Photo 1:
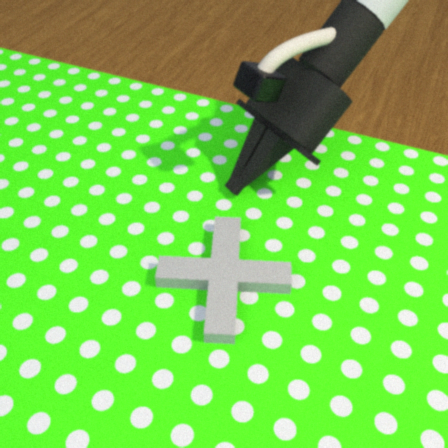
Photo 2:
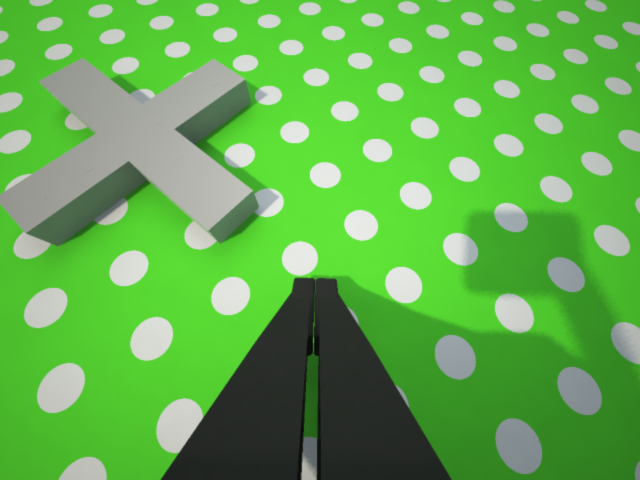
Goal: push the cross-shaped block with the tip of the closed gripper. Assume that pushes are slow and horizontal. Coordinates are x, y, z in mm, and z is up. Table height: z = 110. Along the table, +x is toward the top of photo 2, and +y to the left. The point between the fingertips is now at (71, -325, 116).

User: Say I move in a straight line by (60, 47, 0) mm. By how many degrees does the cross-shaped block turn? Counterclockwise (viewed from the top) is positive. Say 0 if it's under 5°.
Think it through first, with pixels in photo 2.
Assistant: The push goes from (315, 286) to (214, 158).
In photo 2, it goes mostly up.
The center of mass is at (144, 141).
The push's line passes right of the center of mass.
Pushing up, right of the center of mass, turns it counterclockwise.
Answer: 10

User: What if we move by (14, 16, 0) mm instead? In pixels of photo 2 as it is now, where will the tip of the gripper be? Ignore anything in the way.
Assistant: (276, 251)
